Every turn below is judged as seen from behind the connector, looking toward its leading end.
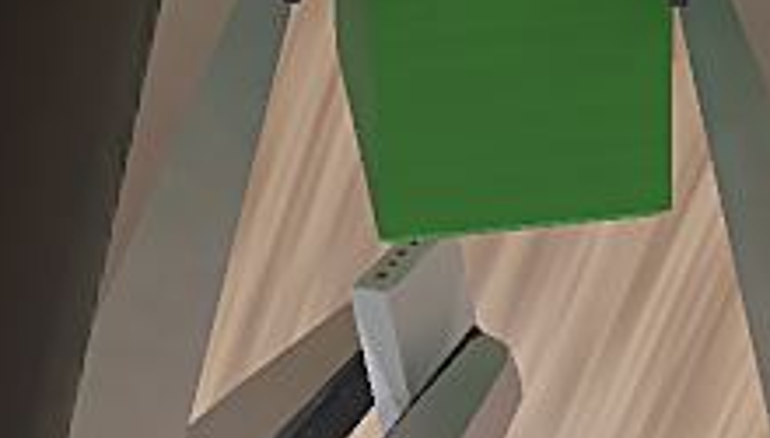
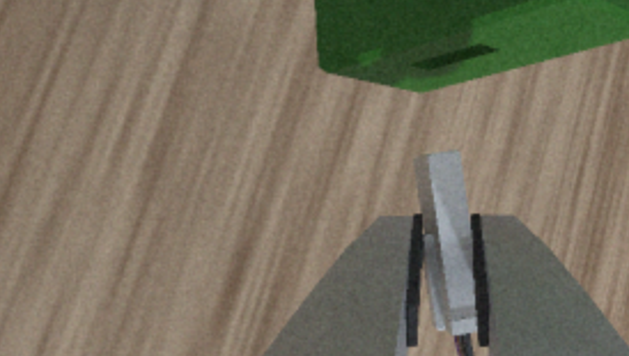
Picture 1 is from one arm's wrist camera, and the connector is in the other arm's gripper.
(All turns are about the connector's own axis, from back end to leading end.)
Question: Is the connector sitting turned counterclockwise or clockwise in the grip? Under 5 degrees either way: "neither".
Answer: clockwise
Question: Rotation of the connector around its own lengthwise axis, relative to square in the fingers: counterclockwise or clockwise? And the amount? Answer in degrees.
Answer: clockwise, 11 degrees
